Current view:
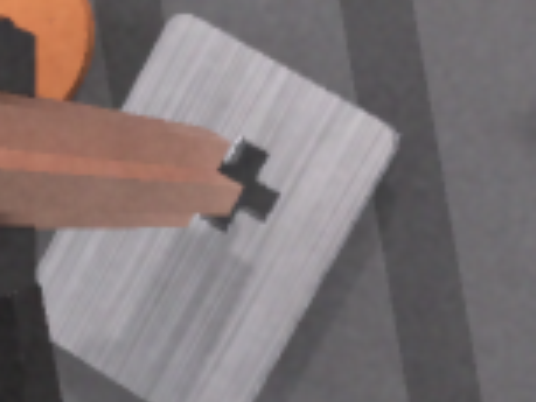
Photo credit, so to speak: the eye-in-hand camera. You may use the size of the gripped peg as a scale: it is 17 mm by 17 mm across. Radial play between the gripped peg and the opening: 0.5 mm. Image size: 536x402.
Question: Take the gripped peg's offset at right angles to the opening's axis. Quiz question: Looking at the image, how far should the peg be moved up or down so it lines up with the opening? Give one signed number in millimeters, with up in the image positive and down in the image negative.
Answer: -2.2 mm
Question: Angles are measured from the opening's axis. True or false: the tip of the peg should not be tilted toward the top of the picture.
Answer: False
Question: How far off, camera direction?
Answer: 1.4 mm too close to the camera.
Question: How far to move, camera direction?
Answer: 1.4 mm away from the camera.
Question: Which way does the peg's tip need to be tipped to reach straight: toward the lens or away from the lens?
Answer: Away from the lens, by 4°.
